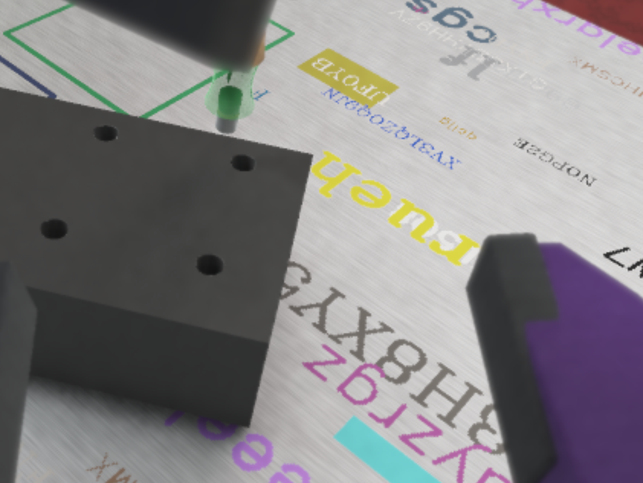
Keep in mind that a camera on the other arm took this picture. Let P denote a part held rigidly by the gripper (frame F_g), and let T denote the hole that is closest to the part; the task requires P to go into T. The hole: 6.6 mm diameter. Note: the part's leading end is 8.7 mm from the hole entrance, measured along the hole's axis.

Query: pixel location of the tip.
(226, 127)

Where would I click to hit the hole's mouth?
(243, 162)

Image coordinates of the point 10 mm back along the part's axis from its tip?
(230, 94)

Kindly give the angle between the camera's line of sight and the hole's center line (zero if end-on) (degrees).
50

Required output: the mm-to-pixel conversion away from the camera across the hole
2.5

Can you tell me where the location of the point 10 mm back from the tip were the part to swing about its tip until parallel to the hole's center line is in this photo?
(229, 93)

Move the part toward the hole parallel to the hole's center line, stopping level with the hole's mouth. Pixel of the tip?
(223, 153)

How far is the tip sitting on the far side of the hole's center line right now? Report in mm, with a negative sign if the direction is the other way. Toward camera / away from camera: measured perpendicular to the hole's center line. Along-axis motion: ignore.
2.5

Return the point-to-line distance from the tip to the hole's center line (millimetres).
6.1
